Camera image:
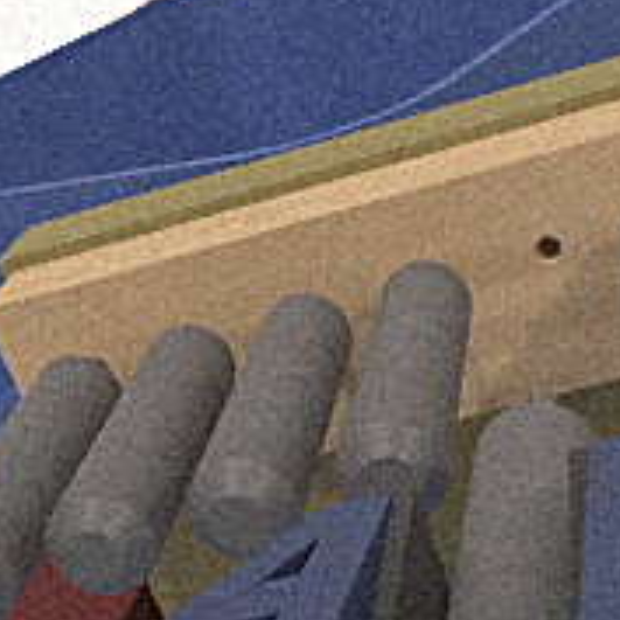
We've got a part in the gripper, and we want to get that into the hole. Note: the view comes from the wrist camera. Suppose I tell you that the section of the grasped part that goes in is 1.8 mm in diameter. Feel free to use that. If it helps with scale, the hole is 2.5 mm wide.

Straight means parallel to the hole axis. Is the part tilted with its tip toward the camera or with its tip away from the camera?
It's tilted 4° with its tip away from the camera.
